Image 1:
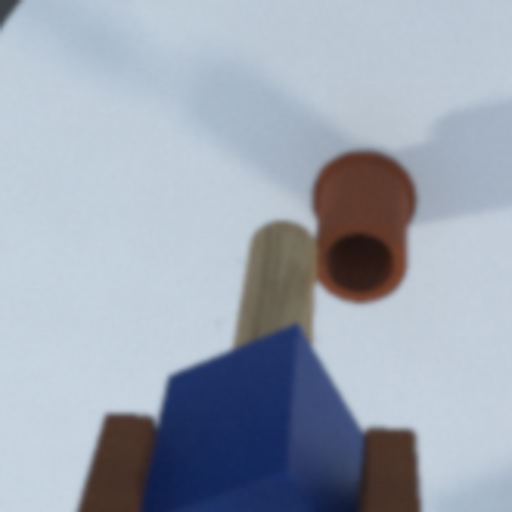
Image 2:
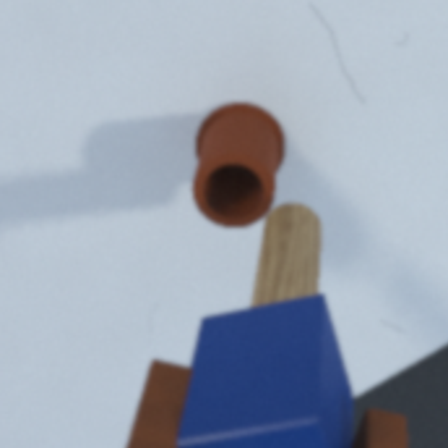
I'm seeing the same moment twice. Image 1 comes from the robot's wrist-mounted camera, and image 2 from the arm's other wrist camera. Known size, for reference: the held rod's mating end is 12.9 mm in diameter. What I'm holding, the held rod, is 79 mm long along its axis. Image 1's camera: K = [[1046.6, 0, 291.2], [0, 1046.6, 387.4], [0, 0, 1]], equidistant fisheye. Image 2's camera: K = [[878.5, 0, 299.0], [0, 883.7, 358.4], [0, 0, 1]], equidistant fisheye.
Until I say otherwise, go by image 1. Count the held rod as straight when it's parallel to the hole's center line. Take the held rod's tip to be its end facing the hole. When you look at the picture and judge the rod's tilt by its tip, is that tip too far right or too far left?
The tip is too far left.

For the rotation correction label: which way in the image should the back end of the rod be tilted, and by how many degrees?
Left, 2°

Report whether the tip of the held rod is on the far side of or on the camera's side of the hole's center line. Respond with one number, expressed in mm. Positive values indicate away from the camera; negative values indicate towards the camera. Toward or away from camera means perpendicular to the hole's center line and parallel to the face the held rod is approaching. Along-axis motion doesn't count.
-3.0

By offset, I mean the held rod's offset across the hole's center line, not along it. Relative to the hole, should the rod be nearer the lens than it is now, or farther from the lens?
Farther

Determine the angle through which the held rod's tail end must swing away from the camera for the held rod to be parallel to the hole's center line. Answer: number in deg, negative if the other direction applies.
+2
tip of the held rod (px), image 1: (282, 250)
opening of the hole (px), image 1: (359, 263)
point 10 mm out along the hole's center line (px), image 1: (357, 291)
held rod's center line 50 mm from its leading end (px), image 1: (265, 416)
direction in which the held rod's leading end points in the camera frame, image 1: [0.05, -0.60, 0.80]
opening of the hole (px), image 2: (233, 191)
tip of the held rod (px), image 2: (292, 228)
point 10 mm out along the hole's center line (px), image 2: (230, 211)
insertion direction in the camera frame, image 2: [0.00, -0.59, 0.81]
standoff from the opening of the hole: 3.8 mm
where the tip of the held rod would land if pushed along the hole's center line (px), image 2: (293, 220)
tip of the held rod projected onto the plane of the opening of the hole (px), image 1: (284, 240)
